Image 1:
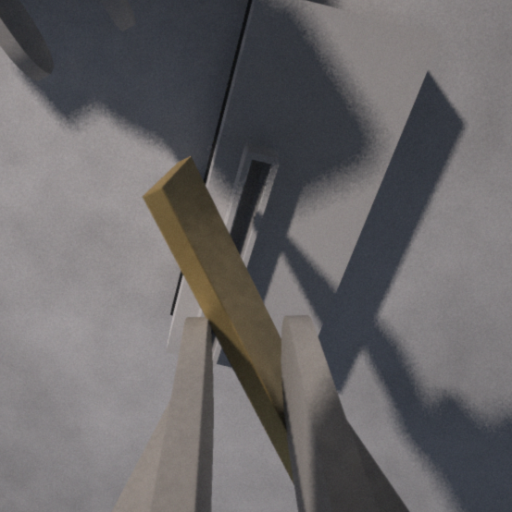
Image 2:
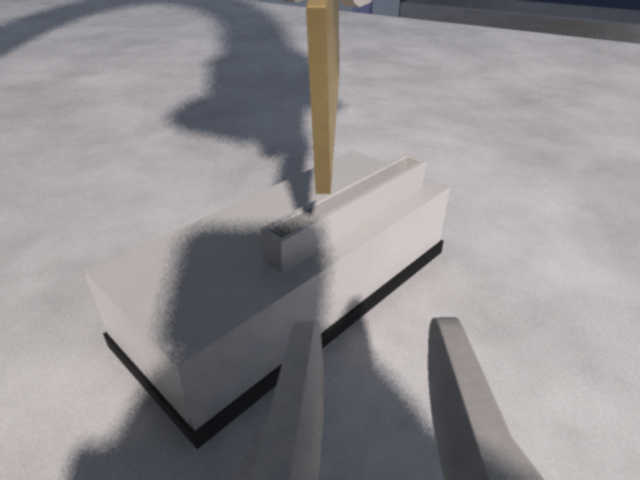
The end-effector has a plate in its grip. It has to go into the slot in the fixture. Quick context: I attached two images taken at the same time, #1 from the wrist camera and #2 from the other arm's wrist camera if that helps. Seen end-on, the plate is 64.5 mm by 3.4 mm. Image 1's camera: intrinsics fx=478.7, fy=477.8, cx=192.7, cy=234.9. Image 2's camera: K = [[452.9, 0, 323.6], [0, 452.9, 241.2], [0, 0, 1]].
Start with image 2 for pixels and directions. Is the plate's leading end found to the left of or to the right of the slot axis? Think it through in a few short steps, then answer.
Leading end at [329, 123], slot at [353, 190]
Gap along the axis ≈ 24.3 mm
Pushed straight in, it lands at [328, 200]
Its miss has a component of 24.7 px to the left
Scale that way ≈ 3.23 px/mm
Offset = 24.7 / 3.23 = 7.6 mm
Answer: Left
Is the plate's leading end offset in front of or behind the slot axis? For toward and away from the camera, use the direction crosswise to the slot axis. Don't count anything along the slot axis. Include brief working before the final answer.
Image 2: leading end at [329, 123], slot at [353, 190]
Image 1: leading end at [246, 283], slot at [229, 270]
Let g be the gap along the axis, d the offset away from image 2's camera, and s the offset to the right in image 2
s ≈ -7.7 mm
In image 2 it looks 17.9 mm out along the axis: 0.88 g + 0.48 d + 0.01 s = 17.9
In image 1 it looks 2.9 mm out along the axis: 0.47 g + 0.79 d + 0.39 s = 2.9
Solving: g = 24.2 mm, d = -6.9 mm
Answer: In front
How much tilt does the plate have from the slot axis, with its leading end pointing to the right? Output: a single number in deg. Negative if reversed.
2
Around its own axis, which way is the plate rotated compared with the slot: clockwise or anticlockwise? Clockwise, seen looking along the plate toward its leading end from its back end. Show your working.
Across its leading end, its midline runs from [323, 123] to [335, 123]
Matched to the slot, that would run from [325, 121] to [334, 125]
So it's rolled about 40° anticlockwise
Answer: Anticlockwise
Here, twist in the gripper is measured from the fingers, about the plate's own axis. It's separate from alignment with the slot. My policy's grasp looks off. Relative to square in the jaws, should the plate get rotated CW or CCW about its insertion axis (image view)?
CW
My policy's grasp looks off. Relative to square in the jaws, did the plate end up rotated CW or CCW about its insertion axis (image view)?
CCW
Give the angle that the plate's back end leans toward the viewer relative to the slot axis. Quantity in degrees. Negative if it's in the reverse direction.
8
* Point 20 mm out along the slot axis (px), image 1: [229, 307]
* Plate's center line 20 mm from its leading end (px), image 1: [246, 321]
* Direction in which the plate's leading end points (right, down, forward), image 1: [0.11, -0.28, 0.96]
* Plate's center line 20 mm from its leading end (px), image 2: [328, 48]
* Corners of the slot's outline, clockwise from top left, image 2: [268, 229], [407, 156], [419, 160], [281, 236]
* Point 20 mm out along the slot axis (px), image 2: [356, 129]
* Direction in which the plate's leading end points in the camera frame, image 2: [0.03, 0.73, 0.68]
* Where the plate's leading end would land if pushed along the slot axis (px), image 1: [243, 240]
